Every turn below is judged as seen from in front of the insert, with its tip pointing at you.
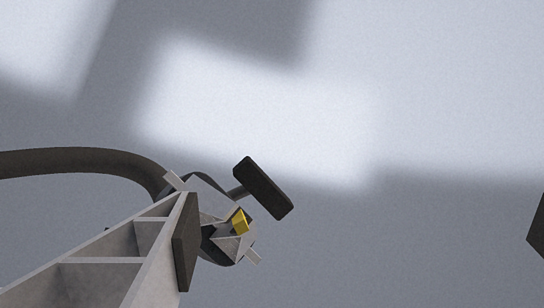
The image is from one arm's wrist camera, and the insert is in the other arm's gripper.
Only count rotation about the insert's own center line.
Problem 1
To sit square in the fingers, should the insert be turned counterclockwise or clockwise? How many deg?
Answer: Counterclockwise, 17°
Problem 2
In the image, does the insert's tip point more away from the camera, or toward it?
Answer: Toward
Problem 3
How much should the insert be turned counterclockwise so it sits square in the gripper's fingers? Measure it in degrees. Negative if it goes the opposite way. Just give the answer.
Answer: 17
